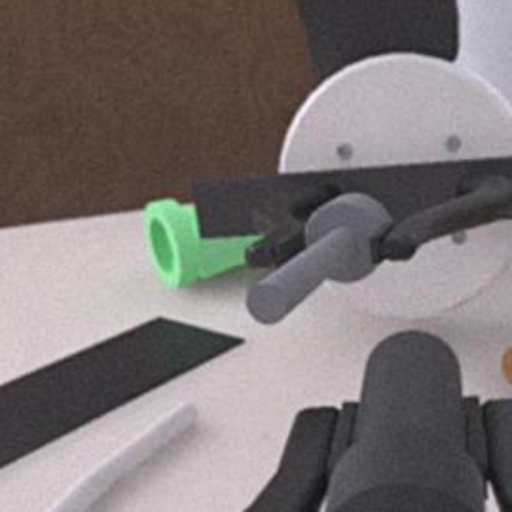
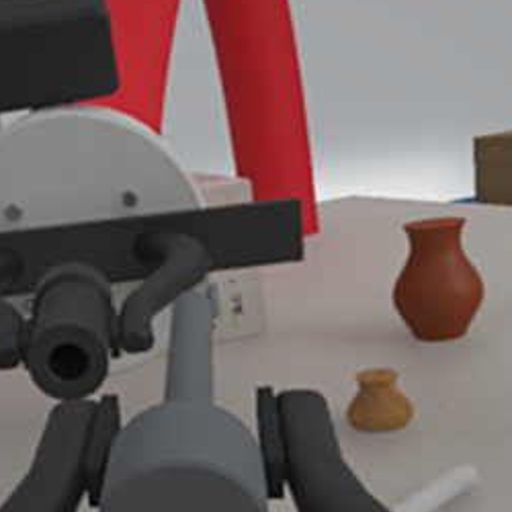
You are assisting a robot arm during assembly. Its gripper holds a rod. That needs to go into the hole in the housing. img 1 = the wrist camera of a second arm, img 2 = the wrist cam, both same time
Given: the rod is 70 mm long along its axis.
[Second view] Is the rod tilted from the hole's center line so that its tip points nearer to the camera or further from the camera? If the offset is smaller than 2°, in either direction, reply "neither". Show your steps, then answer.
Tip at (192, 310)
50 mm back along its center line: (186, 446)
If it were straight, that would be at (233, 413)
The difference has a component of 28.9 px further from the camera
At about 7.57 px/mm, that's 28.9 / 7.57 = 3.8 mm
Its tail end leans asin(3.8 / 50) = 4° that way, so its tip points nearer to the camera
Final answer: Nearer

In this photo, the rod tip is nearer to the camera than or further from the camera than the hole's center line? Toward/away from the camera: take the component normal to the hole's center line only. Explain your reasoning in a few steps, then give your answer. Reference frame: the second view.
The second view: tip at (192, 310), hole at (68, 363)
The first view: tip at (266, 304), hole at (412, 375)
Let g be the gap along the axis, d the offset away from the second view's camera, and s the offset to the right in the second view
s ≈ 23.0 mm
In the second view it looks -11.2 mm out along the axis: 0.31 g + 0.93 d - 0.21 s = -11.2
In the first view it looks 10.3 mm out along the axis: 0.39 g - 0.91 d - 0.1 s = 10.3
Solving: g = 9.2 mm, d = -9.9 mm
Final answer: Nearer

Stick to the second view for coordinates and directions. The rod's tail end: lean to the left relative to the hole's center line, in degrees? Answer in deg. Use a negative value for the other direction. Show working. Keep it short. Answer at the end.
Tip at (192, 310)
50 mm back along its center line: (186, 446)
If it were straight, that would be at (233, 413)
The difference has a component of 49.1 px to the left
At about 8.18 px/mm, that's 49.1 / 8.18 = 6.0 mm
Its tail end leans asin(6.0 / 50) = 7° that way, so its tip points to the right
Final answer: 7

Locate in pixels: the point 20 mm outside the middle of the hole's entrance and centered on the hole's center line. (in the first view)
(415, 331)

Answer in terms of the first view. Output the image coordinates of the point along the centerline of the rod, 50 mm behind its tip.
(337, 247)

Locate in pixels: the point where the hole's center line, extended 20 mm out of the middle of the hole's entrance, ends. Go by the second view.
(65, 400)

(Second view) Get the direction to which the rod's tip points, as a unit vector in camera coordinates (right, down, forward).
[0.01, -0.45, 0.89]

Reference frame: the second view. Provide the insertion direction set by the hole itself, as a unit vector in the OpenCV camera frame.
[-0.10, -0.37, 0.92]

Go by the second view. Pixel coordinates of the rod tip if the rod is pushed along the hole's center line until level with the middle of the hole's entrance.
(187, 297)

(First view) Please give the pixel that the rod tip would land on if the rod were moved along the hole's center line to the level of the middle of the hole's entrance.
(255, 323)

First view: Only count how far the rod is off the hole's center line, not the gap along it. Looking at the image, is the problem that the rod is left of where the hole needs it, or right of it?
It's left of it.
